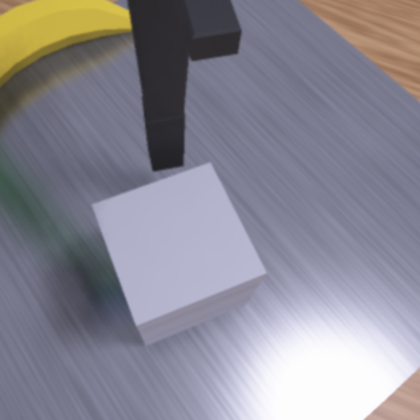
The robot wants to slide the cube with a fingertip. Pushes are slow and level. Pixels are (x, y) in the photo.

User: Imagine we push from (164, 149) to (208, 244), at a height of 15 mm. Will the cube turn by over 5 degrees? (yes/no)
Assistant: yes
